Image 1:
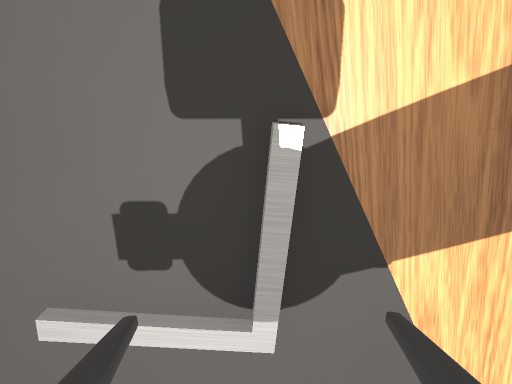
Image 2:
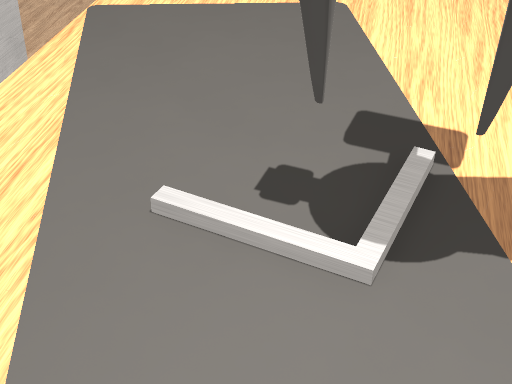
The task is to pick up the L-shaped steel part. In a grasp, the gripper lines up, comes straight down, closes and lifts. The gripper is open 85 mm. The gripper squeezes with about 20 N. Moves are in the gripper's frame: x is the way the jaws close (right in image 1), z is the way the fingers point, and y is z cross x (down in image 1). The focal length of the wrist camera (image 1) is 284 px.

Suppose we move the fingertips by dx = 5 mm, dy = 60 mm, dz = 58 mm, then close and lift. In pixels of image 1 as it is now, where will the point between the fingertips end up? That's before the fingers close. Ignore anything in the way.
[266, 331]

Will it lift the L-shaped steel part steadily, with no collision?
No.

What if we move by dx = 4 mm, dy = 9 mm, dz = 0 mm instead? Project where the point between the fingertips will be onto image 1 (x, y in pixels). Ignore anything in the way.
[274, 340]

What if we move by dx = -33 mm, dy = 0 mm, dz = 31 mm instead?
[184, 269]
